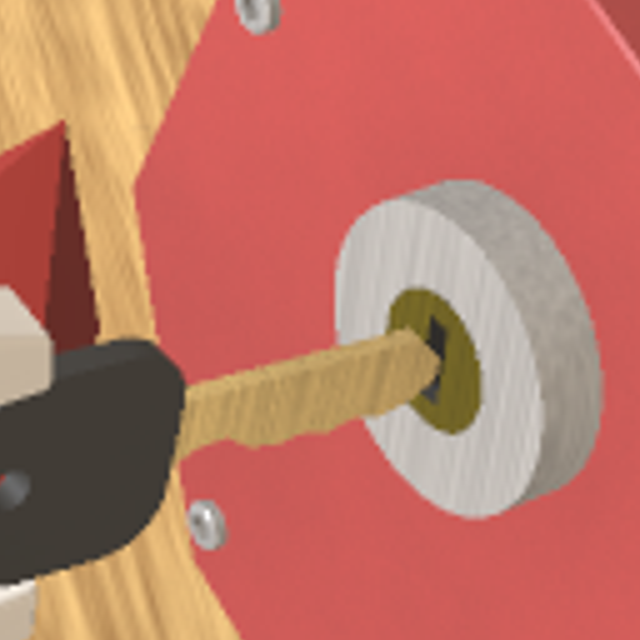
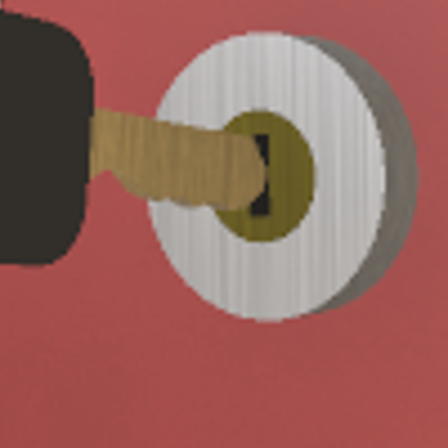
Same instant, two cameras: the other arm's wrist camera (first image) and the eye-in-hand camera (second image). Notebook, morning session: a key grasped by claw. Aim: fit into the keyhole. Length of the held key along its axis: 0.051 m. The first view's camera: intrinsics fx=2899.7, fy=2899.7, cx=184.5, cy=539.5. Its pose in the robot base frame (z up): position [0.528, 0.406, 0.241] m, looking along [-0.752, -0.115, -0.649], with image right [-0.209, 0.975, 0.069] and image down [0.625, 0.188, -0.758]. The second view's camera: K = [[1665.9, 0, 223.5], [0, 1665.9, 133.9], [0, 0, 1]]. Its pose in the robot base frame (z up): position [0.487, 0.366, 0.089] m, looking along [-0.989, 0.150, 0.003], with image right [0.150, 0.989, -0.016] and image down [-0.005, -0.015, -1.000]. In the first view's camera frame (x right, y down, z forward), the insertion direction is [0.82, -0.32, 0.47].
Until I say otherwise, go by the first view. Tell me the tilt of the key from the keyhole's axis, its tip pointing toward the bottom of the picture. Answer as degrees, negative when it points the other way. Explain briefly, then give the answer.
Tip at (430, 362)
30 mm back along its center line: (161, 437)
If it were straight, that would be at (155, 466)
The difference has a component of 25.2 px toward the top of the picture
At about 11.77 px/mm, that's 25.2 / 11.77 = 2.1 mm
Its back end leans asin(2.1 / 30) = 4° that way, so its tip points toward the bottom of the picture
=> 4

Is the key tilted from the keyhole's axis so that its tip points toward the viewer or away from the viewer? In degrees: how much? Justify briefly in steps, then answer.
If it were straight, the key would be seen about 56° from end-on
It's seen about 52° from end-on
Its back end leans 56 - 52 = 4° toward the viewer, so its tip points away from the viewer
=> 4 degrees away
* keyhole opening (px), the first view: (433, 360)
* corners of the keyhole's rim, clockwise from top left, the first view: (430, 314), (448, 330), (436, 406), (419, 390)
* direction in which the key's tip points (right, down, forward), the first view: [0.81, -0.24, 0.54]
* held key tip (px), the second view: (257, 177)
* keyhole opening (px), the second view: (259, 176)
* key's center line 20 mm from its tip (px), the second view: (141, 160)
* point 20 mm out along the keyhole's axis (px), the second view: (141, 182)
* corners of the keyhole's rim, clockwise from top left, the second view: (248, 135), (269, 135), (270, 217), (249, 217)
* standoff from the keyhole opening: 0.3 mm
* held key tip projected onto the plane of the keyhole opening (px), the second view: (259, 177)
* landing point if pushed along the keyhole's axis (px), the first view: (433, 362)
